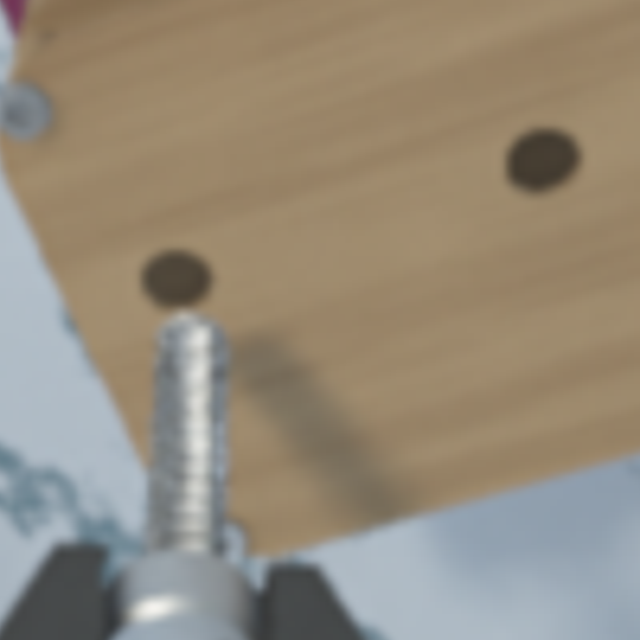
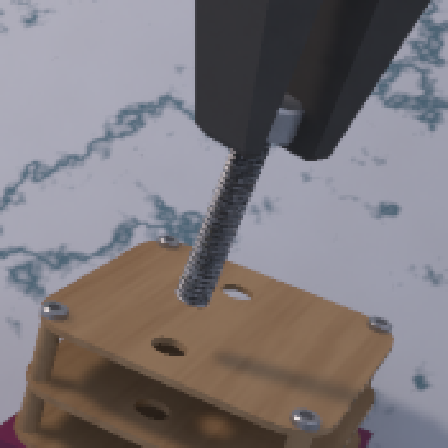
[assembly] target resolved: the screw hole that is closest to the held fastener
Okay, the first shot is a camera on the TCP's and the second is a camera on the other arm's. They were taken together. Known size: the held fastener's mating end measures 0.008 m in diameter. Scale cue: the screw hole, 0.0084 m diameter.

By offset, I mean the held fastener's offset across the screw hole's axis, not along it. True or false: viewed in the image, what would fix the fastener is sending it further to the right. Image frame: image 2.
False
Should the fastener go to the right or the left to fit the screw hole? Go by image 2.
It should go to the left.
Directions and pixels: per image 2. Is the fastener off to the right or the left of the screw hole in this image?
The right
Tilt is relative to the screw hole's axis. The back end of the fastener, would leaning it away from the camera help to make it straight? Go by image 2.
Yes
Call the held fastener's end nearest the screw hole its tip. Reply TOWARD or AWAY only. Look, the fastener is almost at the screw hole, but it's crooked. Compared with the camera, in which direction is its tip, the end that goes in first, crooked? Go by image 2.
AWAY
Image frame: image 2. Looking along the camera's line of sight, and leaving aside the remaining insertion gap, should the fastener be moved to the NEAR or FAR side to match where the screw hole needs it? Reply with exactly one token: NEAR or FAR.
NEAR
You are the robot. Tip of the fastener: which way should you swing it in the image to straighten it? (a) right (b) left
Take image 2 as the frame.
a
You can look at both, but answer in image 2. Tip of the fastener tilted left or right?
Left
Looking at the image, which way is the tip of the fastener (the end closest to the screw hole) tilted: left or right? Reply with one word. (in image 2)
left
